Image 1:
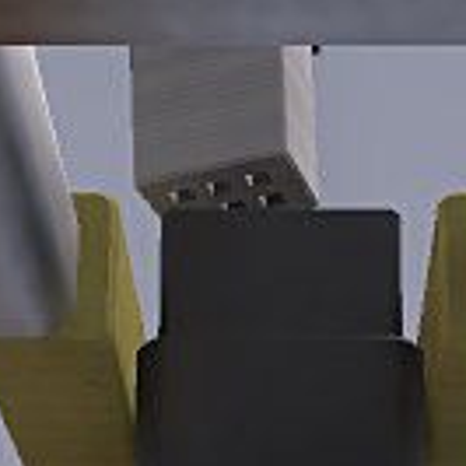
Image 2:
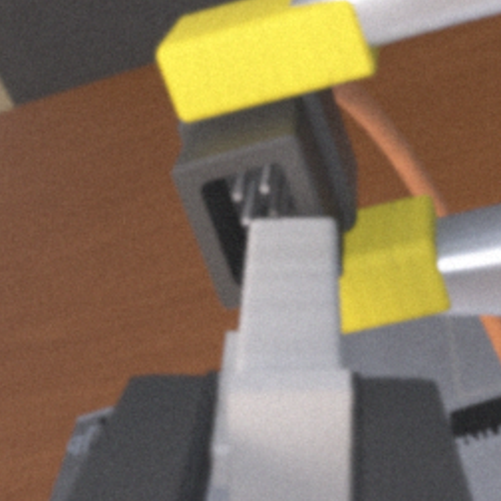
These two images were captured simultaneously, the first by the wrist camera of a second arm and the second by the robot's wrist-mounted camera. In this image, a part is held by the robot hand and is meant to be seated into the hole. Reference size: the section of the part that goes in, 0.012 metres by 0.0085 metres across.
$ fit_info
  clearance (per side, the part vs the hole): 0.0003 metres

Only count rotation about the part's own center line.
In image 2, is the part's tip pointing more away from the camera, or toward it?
Away
